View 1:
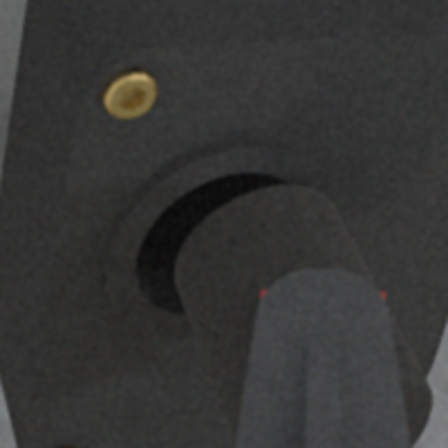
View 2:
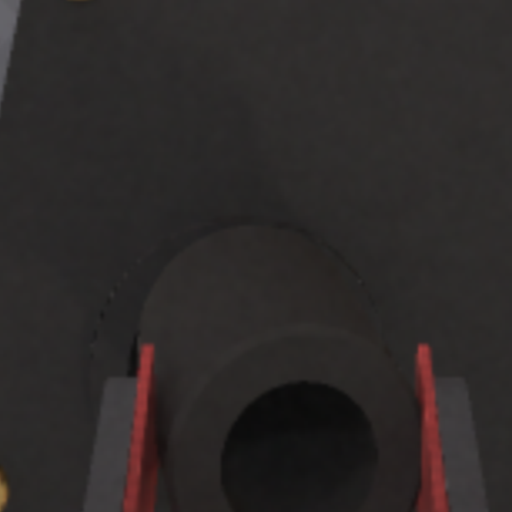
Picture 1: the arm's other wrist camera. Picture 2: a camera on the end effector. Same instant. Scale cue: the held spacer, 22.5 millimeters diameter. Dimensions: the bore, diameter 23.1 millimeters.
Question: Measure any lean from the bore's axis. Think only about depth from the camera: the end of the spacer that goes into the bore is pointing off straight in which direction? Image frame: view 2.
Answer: Toward the camera
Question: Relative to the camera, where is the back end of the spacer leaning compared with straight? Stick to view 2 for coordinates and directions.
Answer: Away from the camera
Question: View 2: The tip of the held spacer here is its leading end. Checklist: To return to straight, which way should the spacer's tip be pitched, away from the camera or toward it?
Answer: The tip should be pitched 3° away from the camera.
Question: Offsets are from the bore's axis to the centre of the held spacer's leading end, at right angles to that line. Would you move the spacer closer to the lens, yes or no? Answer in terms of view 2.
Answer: No
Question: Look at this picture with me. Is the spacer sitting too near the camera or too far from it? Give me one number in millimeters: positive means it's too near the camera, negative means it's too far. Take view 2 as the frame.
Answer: +4 mm
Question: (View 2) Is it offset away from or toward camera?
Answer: Toward
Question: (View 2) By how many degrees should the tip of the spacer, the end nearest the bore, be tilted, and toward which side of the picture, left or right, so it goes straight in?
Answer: 5° to the right
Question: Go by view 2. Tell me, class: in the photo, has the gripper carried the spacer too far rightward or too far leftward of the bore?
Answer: It has carried it too far rightward.
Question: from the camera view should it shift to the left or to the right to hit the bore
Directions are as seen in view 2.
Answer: to the left
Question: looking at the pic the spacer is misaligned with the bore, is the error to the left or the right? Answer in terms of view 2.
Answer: to the right
